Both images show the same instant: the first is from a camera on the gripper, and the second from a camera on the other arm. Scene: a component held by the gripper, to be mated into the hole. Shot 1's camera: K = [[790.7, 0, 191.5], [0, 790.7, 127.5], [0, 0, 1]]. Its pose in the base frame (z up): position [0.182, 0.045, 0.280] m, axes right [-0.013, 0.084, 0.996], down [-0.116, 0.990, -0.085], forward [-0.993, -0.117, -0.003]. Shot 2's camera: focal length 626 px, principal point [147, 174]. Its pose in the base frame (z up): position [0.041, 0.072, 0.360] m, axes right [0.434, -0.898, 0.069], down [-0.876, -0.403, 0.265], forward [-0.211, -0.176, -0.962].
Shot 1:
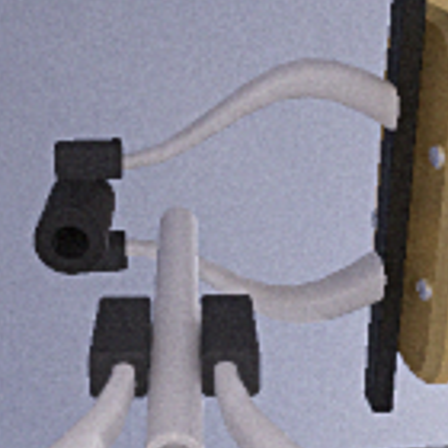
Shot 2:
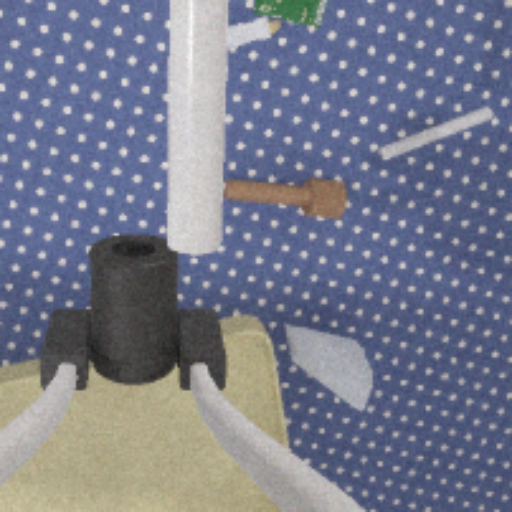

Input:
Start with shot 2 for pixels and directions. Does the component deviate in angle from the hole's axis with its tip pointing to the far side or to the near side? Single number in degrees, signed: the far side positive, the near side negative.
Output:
0
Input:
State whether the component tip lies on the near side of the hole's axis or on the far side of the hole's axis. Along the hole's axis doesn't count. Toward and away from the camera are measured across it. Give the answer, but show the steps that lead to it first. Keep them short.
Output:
Shot 2: tip at [194, 244], hole at [133, 248]
Shot 1: tip at [177, 223], hole at [70, 242]
Let g be the gap along the axis, d the offset away from shot 2's camera, and s the offset to the right in shot 2
s ≈ 9.8 mm
In shot 2 it looks 0.5 mm out along the axis: 0.93 g + 0.36 d - 0.02 s = 0.5
In shot 1 it looks 20.3 mm across the axis (right is positive): -0.96 d - 0.29 s = 20.3
Solving: g = 10.1 mm, d = -24.1 mm
=> Near side
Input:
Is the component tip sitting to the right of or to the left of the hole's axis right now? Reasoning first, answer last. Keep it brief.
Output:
Tip at [194, 244], hole at [133, 248]
Gap along the axis ≈ 10.1 mm
Pushed straight in, it lands at [192, 307]
Its miss has a component of 58.7 px right
Scale that way ≈ 5.96 px/mm
Offset = 58.7 / 5.96 = 9.8 mm
=> Right
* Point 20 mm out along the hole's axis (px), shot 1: [56, 289]
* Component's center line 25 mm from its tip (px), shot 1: [176, 285]
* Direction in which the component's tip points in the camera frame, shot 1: [-0.01, -0.33, 0.95]
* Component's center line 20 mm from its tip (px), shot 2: [196, 107]
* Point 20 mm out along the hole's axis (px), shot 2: [133, 143]
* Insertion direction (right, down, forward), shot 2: [0.00, 0.97, 0.25]
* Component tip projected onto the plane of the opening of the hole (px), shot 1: [178, 203]
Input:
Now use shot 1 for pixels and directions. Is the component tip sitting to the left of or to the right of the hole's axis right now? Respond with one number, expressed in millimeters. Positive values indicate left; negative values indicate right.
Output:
-22.2
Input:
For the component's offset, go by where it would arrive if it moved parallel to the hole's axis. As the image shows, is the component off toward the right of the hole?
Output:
Yes
